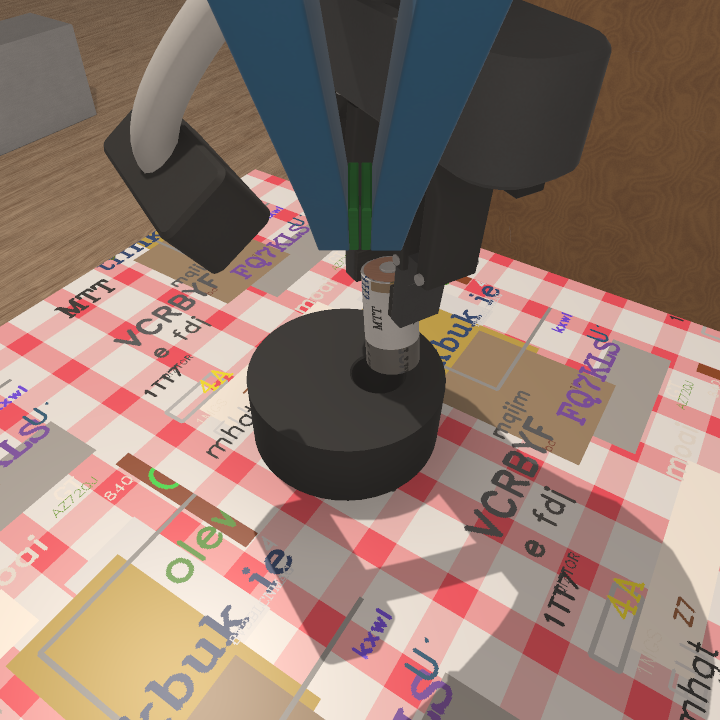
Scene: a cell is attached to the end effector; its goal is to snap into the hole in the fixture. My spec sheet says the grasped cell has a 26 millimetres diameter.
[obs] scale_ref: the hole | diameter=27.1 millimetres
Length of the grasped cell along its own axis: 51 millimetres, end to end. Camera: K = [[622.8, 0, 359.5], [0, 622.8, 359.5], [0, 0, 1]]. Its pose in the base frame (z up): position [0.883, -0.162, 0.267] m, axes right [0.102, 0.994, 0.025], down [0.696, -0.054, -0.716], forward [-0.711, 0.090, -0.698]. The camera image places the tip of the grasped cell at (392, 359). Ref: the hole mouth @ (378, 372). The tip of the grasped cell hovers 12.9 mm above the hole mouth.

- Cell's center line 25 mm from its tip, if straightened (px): (396, 320)
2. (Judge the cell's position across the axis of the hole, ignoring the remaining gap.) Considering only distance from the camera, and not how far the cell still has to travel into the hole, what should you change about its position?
Move it farther from the camera
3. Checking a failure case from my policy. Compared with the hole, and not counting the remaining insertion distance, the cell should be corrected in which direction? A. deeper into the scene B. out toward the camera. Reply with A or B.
A
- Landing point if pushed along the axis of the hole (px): (391, 377)
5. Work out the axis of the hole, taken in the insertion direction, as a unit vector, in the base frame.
[0.00, 0.00, -1.00]
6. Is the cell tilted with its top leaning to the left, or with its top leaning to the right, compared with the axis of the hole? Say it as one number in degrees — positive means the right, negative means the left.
-6
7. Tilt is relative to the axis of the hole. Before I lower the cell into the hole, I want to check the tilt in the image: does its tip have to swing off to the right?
No
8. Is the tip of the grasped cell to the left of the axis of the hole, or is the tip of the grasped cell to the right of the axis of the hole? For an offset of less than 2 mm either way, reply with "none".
Right
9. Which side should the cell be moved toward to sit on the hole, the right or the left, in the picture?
left
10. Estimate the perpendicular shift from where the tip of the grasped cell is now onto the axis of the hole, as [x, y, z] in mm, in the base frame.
[-3.8, -6.3, 0.0]
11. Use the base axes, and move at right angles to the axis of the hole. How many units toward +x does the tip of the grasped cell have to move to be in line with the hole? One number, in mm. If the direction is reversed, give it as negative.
-4
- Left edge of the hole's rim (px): (351, 370)
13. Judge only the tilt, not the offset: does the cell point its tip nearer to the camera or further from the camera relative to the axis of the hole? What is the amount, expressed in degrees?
Nearer, 8 deg
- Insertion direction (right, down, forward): [-0.02, 0.72, 0.70]
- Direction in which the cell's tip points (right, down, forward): [0.06, 0.81, 0.59]
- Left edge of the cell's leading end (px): (366, 359)
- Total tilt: 10 deg
